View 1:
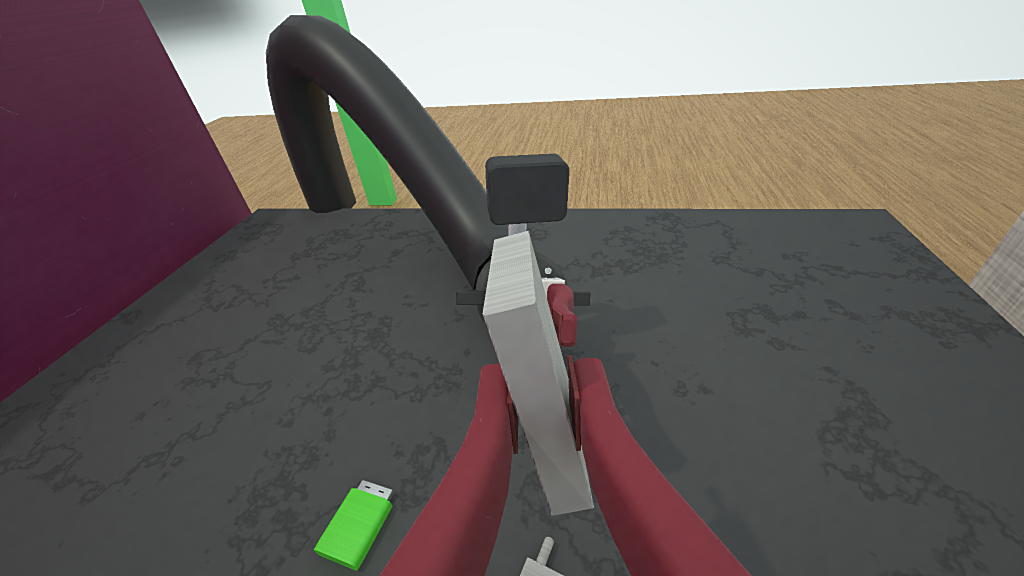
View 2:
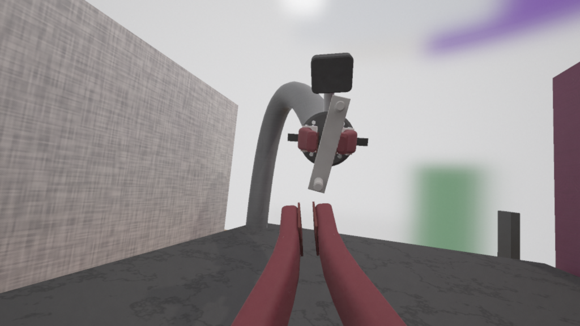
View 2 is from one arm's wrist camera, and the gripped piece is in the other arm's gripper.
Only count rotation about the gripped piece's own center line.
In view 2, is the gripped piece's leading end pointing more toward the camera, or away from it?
toward
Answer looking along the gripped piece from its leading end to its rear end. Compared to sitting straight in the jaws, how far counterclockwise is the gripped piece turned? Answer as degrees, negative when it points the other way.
-10
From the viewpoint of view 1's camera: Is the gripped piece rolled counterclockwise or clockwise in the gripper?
counterclockwise
